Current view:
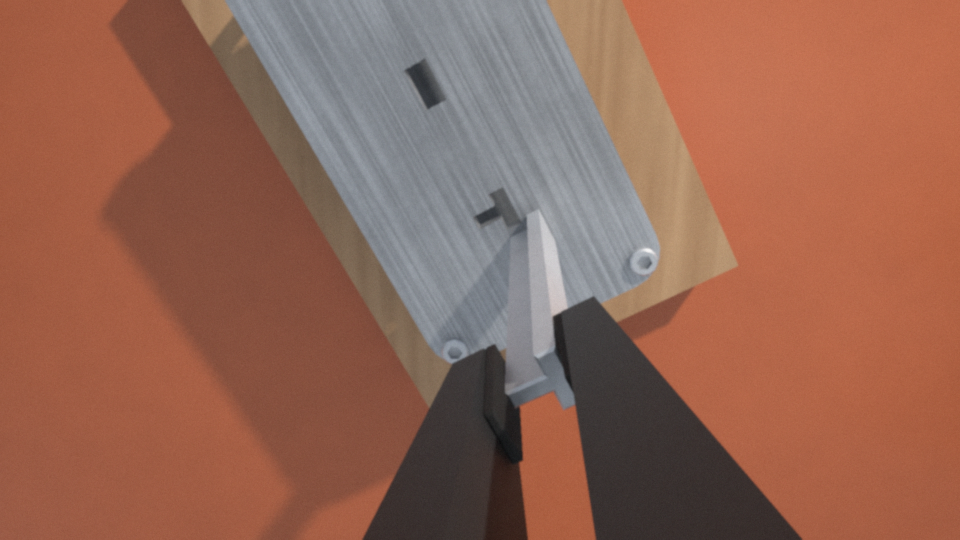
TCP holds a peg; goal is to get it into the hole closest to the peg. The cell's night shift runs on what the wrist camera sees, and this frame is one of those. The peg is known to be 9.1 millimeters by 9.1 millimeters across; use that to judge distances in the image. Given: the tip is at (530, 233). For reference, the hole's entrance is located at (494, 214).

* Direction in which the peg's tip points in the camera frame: [0.05, -0.31, 0.95]

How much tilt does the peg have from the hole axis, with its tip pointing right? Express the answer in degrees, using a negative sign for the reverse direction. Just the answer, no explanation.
1.1

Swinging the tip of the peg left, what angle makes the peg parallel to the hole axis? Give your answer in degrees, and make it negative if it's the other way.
1.1

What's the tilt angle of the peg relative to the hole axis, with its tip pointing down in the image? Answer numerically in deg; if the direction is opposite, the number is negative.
-0.6

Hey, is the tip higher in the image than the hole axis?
No

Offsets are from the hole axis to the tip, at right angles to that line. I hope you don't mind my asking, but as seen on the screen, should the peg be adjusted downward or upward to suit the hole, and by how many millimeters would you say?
Upward, 5 mm
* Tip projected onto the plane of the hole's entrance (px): (530, 232)
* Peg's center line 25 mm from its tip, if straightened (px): (534, 263)

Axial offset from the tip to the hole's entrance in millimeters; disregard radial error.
Can't tell exactly when looking along the axis: roughly 0 to 4 mm. A look from the side would help.
